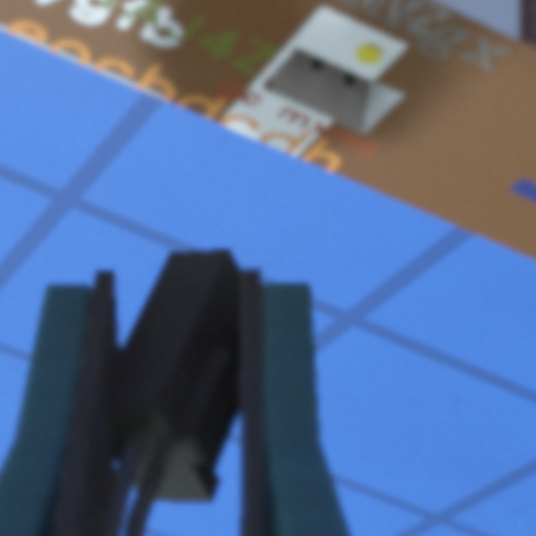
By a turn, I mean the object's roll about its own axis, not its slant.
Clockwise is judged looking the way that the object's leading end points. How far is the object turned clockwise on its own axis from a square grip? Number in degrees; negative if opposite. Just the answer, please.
-22
